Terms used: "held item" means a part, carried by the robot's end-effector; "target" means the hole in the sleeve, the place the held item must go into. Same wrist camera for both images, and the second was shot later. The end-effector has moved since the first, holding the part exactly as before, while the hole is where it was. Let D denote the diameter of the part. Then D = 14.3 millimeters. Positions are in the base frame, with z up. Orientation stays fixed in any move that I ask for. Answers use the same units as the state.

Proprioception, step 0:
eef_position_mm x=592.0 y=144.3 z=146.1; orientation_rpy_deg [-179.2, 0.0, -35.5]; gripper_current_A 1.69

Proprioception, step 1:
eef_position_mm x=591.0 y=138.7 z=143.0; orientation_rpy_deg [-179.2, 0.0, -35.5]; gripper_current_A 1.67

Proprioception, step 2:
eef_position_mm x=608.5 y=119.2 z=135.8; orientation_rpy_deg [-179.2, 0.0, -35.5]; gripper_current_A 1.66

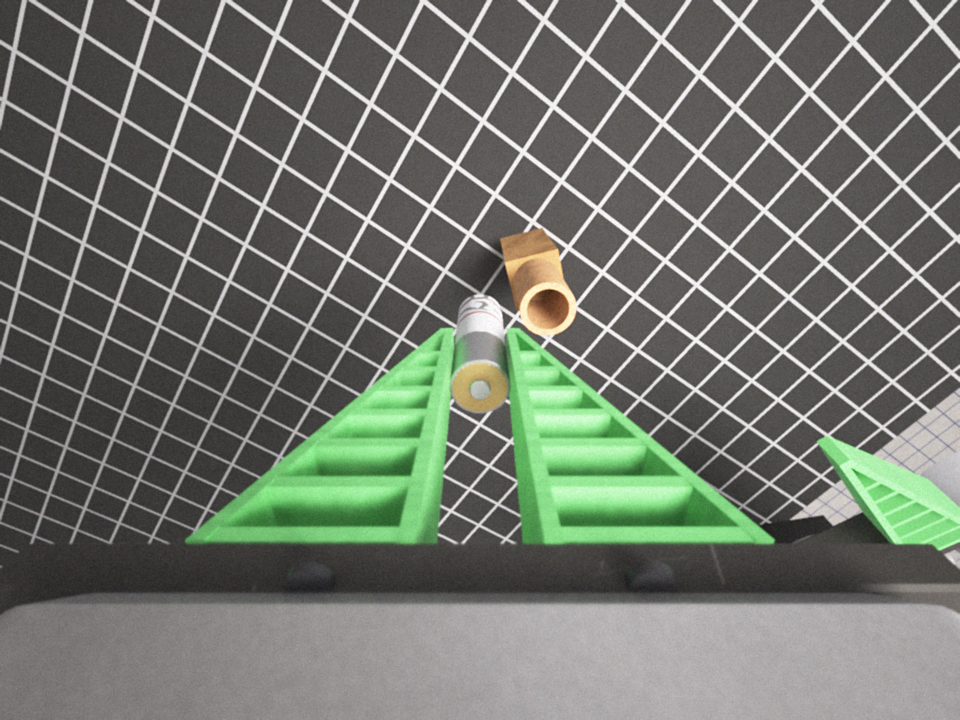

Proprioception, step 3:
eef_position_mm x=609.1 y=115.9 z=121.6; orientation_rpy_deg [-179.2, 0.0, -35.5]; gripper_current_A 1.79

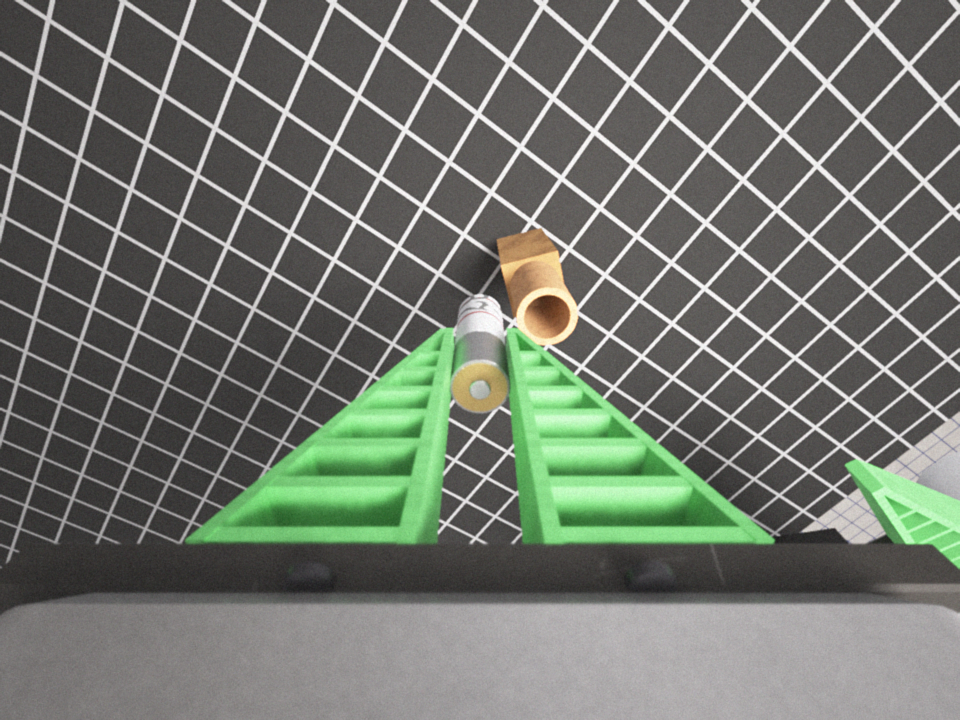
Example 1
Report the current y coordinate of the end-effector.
115.9
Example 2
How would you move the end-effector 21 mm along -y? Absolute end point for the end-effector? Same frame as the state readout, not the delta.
x=609.1 y=94.9 z=121.6
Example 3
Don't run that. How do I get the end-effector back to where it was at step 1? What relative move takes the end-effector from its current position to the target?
x=-18.1 y=22.8 z=21.4
